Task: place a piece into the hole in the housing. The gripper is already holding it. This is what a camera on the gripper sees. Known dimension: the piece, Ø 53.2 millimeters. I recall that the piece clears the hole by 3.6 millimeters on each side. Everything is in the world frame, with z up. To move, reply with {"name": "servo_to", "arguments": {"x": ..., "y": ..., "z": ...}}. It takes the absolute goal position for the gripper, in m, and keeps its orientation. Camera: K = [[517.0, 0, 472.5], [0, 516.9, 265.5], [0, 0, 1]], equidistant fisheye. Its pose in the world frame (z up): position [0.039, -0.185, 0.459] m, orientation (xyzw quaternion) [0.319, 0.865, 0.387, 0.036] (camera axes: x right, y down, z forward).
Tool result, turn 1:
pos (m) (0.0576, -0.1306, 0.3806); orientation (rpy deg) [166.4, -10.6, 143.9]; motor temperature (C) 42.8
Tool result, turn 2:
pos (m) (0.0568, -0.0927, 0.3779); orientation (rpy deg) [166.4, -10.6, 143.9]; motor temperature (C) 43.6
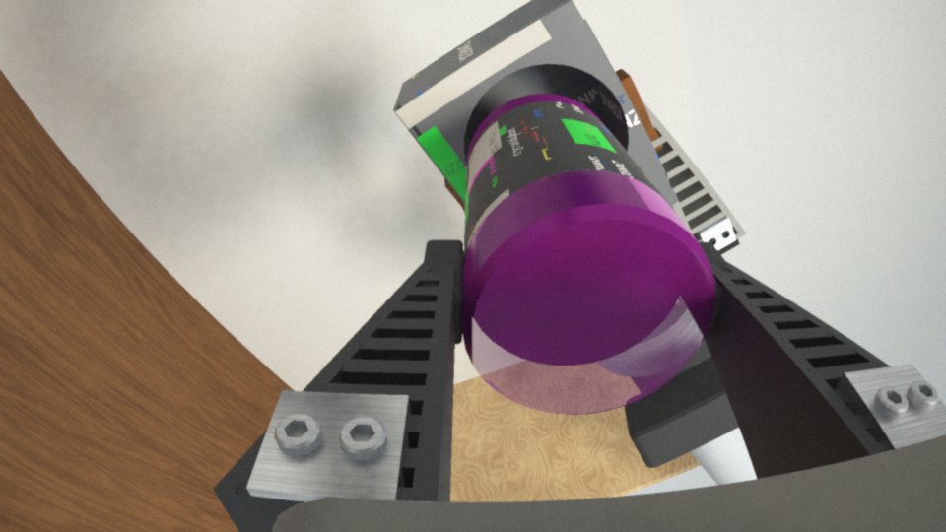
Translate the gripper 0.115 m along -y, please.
{"name": "servo_to", "arguments": {"x": 0.0568, "y": -0.2077, "z": 0.3779}}
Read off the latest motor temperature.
43.6 C
